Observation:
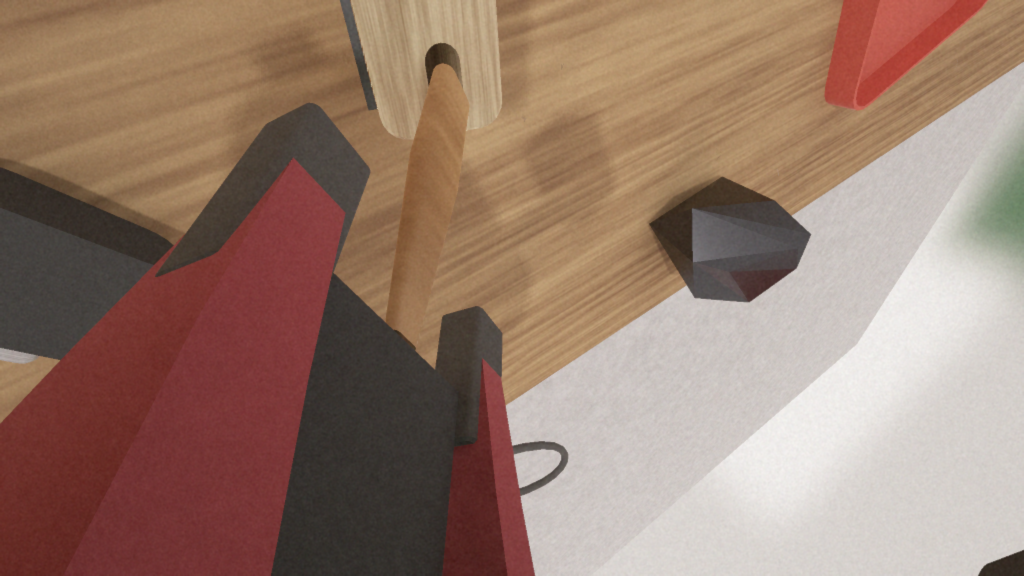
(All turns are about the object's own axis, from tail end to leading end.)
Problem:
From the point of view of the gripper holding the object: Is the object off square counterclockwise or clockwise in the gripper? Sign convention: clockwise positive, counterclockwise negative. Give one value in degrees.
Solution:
3
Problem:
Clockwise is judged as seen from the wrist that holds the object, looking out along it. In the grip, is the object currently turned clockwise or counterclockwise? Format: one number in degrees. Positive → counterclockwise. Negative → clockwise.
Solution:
-3
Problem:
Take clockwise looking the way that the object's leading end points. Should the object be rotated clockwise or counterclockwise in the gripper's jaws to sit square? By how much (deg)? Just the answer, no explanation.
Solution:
Counterclockwise, 3°
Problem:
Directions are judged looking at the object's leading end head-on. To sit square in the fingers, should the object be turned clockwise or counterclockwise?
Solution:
Clockwise
